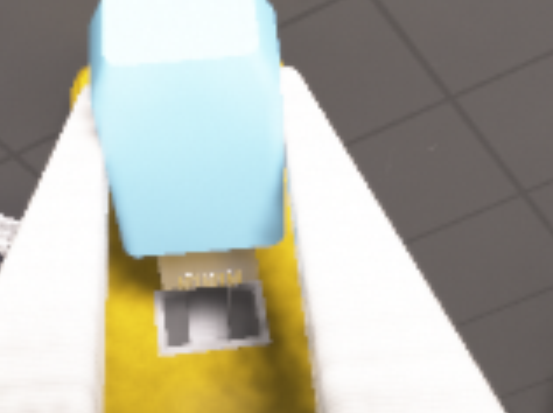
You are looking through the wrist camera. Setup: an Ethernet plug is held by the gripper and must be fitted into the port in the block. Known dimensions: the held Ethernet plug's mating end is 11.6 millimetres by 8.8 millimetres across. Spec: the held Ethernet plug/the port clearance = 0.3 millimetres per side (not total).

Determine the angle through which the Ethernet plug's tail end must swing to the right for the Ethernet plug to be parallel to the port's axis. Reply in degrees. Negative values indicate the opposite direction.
1.8
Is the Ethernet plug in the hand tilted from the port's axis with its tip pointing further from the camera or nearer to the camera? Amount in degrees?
further, 9.5°
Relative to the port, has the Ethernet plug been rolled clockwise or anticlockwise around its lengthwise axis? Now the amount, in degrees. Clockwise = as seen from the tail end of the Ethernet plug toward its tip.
clockwise, 3.0°
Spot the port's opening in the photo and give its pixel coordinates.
[211, 317]
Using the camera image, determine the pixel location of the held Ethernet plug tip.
[208, 261]
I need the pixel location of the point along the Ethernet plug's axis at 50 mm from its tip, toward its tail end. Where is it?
[181, 40]
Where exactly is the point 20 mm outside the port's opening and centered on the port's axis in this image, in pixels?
[206, 225]
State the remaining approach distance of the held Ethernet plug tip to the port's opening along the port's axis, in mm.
12.6 mm
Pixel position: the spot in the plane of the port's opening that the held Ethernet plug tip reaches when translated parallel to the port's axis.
[211, 317]
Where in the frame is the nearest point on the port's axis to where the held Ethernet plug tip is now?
[208, 261]
